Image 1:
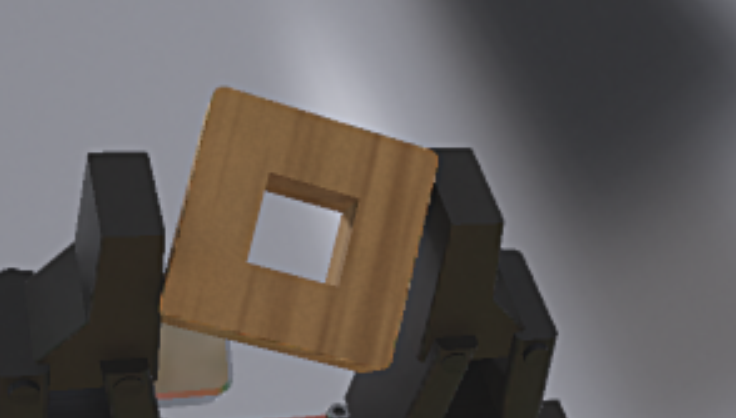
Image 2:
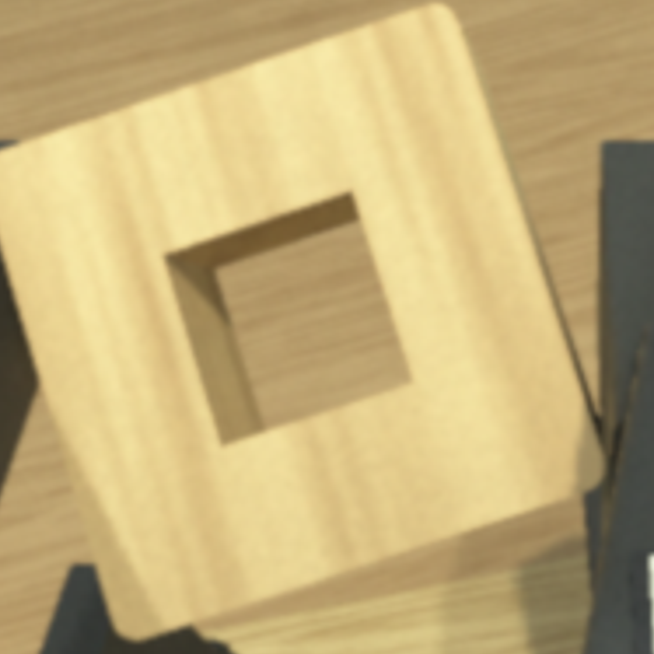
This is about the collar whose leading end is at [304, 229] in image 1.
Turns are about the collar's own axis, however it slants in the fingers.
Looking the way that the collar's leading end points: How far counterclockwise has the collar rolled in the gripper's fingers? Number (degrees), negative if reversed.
18.4
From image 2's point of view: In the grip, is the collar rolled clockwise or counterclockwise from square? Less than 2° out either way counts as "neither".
Counterclockwise
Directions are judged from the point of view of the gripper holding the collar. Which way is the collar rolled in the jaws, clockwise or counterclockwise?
Counterclockwise
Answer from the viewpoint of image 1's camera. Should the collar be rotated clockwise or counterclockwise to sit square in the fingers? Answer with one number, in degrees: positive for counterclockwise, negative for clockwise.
18.4
